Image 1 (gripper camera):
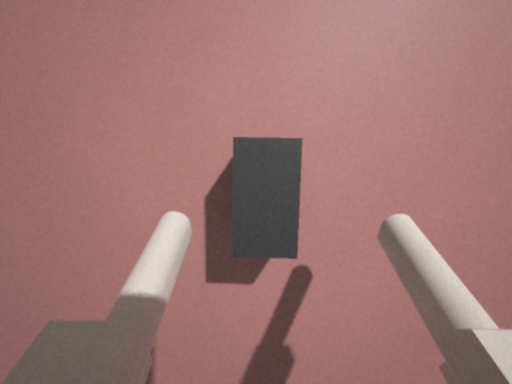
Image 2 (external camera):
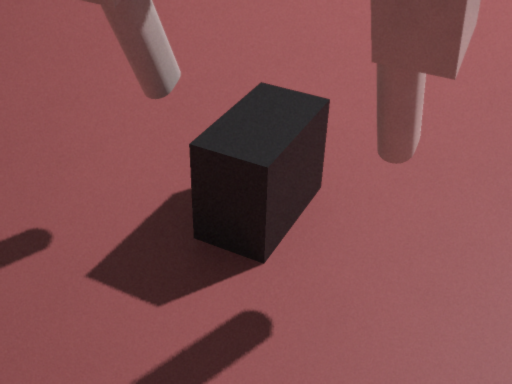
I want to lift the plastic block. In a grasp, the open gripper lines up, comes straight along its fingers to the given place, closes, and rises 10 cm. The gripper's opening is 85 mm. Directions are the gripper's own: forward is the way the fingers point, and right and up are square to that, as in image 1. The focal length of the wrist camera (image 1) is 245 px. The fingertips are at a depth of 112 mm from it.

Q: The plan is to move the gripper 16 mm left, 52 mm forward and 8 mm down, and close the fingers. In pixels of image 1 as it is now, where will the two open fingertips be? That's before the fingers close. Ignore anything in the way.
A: (189, 182) and (319, 183)

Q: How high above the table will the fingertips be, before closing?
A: 8 mm

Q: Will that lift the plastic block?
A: Yes

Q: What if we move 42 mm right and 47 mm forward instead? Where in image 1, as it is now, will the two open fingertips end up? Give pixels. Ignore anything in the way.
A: (278, 176) and (418, 177)

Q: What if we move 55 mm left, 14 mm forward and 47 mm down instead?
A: (121, 268) and (258, 270)
